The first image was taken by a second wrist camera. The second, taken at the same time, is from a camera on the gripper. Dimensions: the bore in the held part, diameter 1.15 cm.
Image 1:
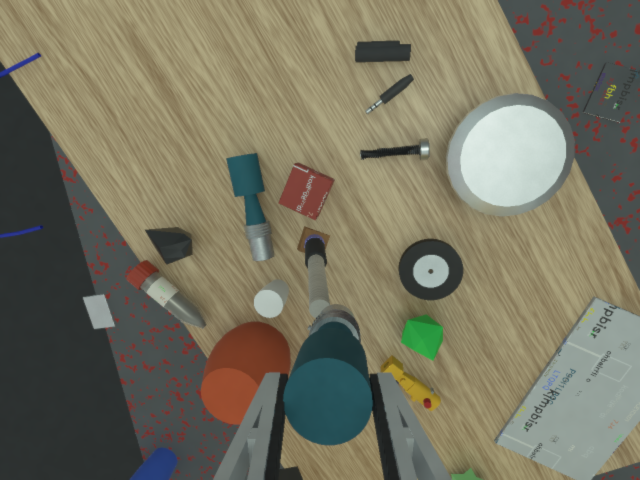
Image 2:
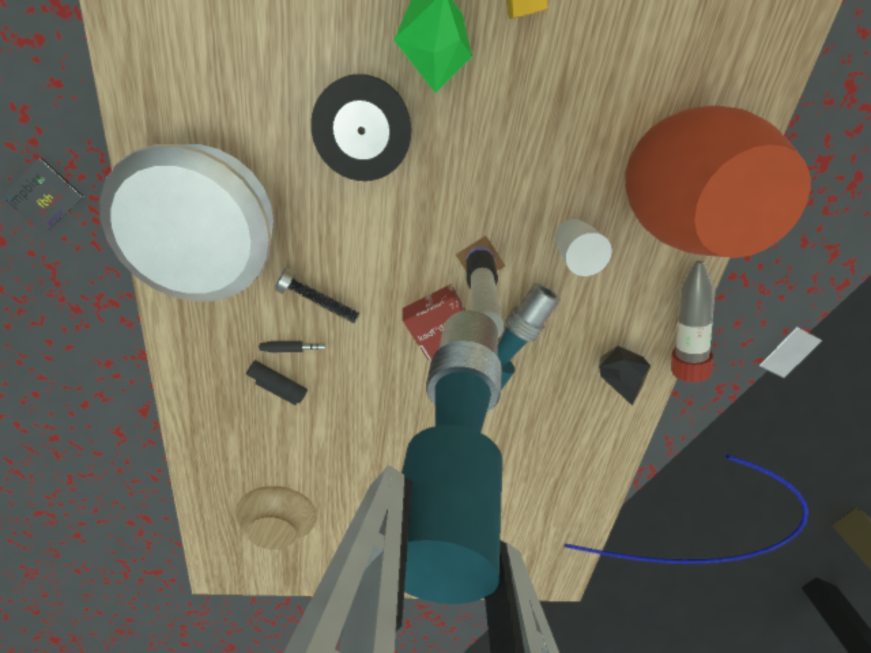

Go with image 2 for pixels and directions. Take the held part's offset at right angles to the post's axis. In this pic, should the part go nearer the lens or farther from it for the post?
Farther

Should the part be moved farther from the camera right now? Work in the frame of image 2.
Yes

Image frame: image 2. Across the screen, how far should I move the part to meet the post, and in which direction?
6.1 mm to the right

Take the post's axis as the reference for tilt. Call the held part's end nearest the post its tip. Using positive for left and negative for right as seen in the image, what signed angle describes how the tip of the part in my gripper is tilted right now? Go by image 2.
-6°

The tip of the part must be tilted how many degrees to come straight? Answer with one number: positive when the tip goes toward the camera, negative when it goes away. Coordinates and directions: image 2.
-15°
